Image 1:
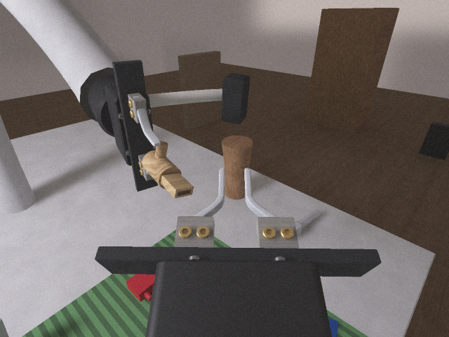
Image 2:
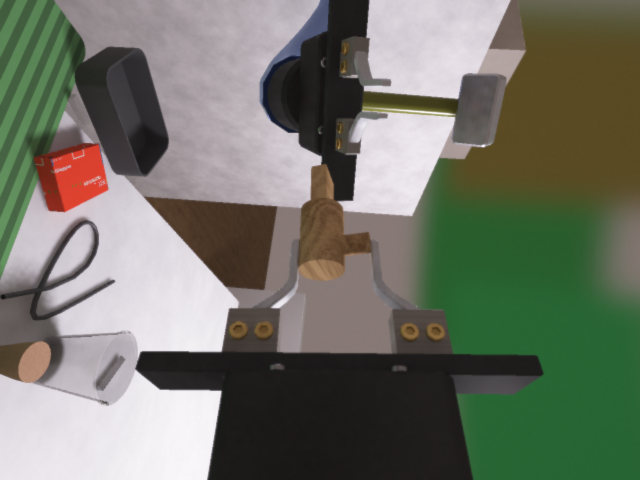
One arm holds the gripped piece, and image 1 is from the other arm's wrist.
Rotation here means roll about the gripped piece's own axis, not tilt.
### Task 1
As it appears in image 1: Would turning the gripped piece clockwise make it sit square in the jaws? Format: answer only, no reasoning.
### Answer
no
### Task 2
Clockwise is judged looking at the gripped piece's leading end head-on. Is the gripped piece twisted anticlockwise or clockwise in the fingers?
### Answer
clockwise
